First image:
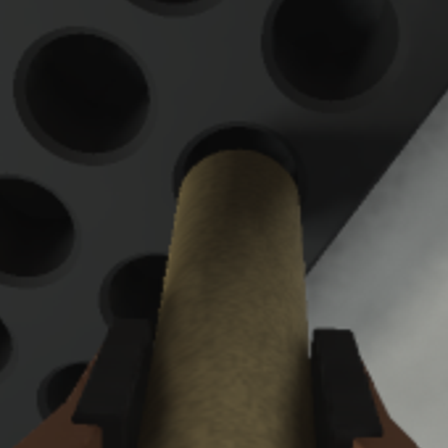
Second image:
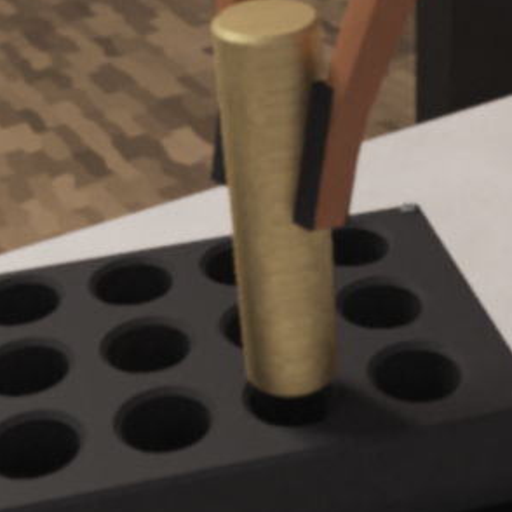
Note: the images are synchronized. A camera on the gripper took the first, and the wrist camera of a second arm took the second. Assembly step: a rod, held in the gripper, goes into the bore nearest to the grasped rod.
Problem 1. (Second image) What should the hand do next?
It's lined up and straight, so guide it straight in.
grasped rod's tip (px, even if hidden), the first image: (239, 203)
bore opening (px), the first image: (240, 185)
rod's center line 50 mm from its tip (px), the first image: (232, 348)
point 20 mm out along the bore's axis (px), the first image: (237, 232)
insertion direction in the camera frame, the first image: [-0.01, -0.59, 0.81]
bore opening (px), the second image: (293, 394)
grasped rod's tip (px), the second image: (291, 371)
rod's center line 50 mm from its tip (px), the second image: (280, 210)
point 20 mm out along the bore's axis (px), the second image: (289, 335)
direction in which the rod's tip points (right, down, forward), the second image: [0.05, 0.80, 0.59]
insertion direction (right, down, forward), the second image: [0.05, 0.80, 0.59]
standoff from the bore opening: 8 mm
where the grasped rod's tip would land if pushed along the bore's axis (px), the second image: (293, 394)
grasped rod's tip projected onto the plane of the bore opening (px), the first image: (240, 185)
